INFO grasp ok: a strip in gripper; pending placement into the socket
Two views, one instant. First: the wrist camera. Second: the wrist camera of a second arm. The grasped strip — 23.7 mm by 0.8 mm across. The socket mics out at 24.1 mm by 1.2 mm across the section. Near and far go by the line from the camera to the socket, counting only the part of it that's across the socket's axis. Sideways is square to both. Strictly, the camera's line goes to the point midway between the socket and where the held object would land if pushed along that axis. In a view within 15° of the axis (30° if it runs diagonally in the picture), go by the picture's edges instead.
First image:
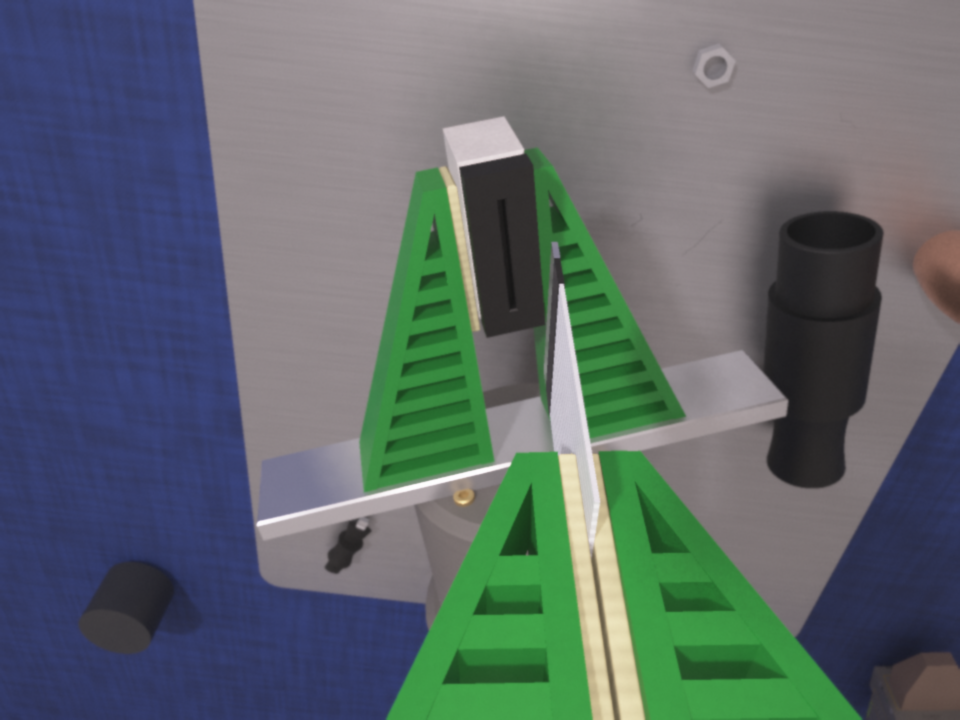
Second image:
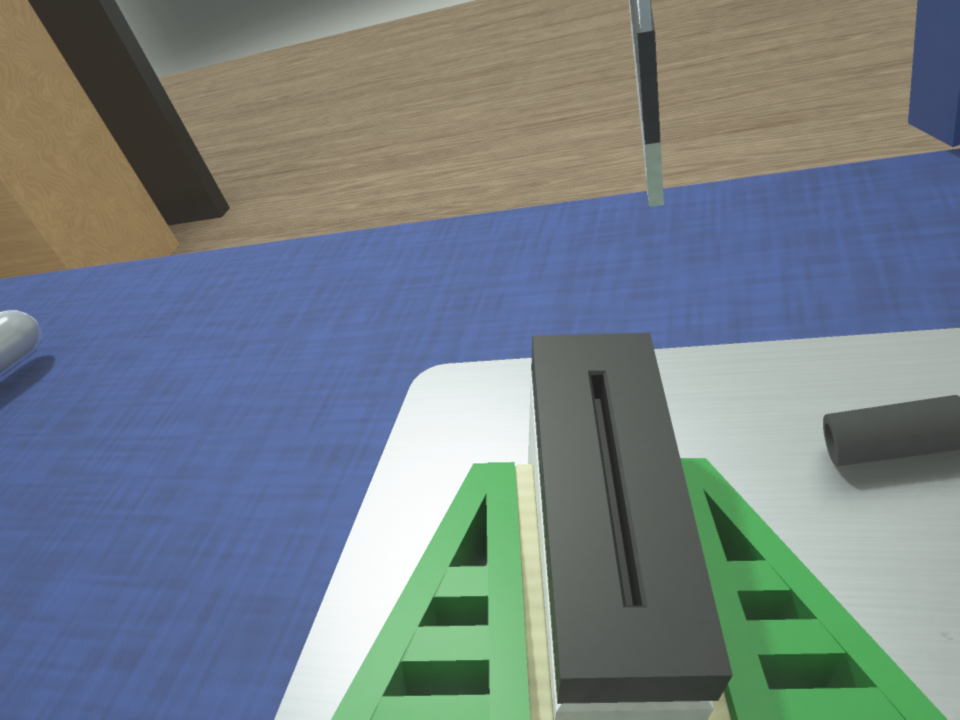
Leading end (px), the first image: (550,310)
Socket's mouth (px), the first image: (508,258)
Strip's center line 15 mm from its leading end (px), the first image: (559,379)
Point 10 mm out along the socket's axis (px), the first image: (521,287)
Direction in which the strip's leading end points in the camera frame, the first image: [-0.01, -0.65, 0.76]
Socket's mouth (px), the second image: (613,473)
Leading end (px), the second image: (644,101)
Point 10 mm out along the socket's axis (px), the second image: (627,398)
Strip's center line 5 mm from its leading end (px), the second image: (639,27)
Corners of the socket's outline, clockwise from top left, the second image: (591,372), (603,372), (642,603), (626,603)
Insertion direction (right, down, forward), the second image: [0.02, 0.69, 0.72]
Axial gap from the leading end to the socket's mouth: 30 mm
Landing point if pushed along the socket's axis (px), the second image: (602,394)
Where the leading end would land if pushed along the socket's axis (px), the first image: (504,215)

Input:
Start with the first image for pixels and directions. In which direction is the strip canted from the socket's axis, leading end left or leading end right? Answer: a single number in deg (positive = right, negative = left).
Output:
11

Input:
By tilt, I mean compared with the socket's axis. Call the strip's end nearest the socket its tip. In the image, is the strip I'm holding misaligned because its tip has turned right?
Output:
Yes

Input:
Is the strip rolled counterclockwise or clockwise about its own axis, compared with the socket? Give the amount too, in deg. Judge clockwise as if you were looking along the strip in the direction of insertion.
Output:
6 deg clockwise

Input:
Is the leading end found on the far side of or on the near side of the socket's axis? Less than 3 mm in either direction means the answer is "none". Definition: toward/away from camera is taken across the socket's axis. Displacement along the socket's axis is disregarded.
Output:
Near side

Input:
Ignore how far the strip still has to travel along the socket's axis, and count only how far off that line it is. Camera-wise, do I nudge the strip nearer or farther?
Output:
farther
